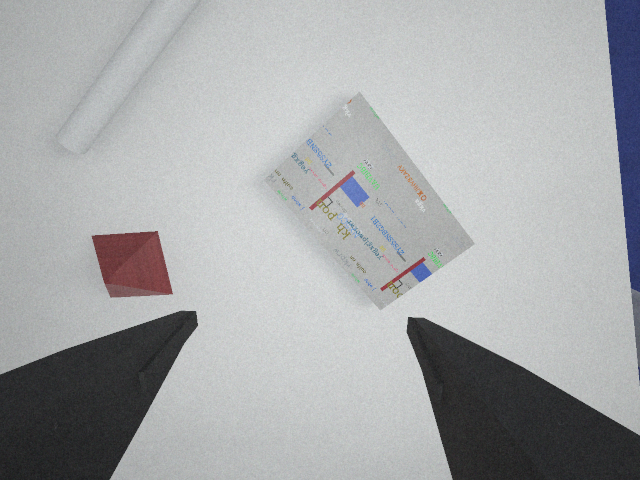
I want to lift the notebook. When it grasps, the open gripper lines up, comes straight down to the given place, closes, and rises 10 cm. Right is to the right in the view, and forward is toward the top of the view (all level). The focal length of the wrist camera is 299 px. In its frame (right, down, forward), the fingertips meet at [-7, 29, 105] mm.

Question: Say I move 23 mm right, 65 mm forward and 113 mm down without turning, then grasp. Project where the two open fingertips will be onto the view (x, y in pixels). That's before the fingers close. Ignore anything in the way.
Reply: [296, 137] and [410, 138]

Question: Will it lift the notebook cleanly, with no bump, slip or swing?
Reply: No.

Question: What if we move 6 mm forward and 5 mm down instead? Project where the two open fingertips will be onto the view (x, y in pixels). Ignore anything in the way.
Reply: [201, 296] and [405, 301]

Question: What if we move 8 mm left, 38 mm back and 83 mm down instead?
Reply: [248, 300] and [360, 303]

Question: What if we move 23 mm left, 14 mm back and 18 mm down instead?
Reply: [167, 323] and [339, 328]

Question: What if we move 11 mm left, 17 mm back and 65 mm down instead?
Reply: [230, 282] and [357, 285]
